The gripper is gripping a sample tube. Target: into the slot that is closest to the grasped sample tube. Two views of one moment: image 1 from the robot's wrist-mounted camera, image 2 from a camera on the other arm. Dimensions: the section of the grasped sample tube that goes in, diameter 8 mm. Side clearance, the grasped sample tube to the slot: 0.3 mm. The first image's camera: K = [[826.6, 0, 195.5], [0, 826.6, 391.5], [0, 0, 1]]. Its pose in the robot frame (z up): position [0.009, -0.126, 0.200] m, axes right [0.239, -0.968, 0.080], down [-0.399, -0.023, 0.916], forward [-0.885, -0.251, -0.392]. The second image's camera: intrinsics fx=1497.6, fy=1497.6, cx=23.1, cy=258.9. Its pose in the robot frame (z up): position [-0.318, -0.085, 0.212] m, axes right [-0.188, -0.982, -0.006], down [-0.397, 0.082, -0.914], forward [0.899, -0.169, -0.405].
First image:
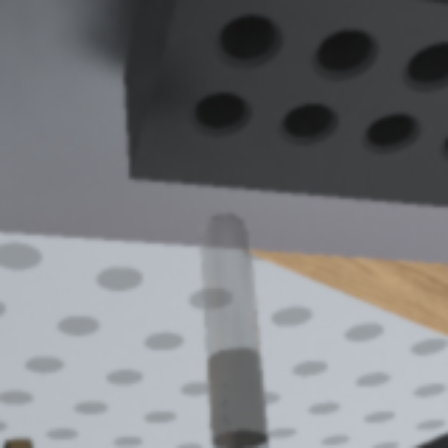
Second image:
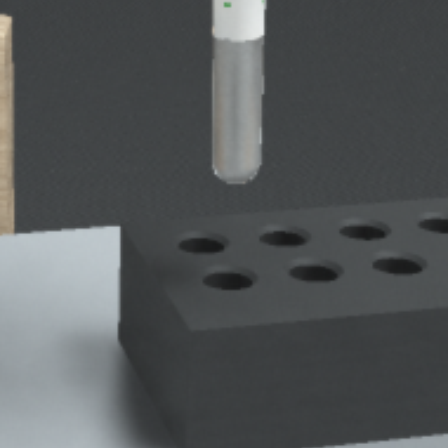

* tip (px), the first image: [223, 218]
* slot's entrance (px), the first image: [220, 115]
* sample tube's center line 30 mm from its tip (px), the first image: [236, 389]
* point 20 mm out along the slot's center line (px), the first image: [232, 215]
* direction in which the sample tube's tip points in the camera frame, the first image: [-0.05, -0.91, 0.41]
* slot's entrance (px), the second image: [227, 277]
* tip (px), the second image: [235, 182]
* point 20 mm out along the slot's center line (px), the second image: [233, 168]
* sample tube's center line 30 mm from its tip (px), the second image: [238, 5]
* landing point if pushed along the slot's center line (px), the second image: [230, 284]
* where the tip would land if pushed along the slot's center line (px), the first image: [213, 126]

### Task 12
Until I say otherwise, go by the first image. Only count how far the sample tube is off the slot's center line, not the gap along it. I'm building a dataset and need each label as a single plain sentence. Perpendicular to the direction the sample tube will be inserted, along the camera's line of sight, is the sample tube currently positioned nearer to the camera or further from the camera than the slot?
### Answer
It is positioned further from the camera.

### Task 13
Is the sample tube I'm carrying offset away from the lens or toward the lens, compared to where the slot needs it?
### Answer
It's offset away from the lens.

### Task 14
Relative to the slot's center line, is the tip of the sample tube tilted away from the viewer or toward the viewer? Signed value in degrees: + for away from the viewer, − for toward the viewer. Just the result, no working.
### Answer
1

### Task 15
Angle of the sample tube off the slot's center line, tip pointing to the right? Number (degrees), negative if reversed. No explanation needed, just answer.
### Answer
2
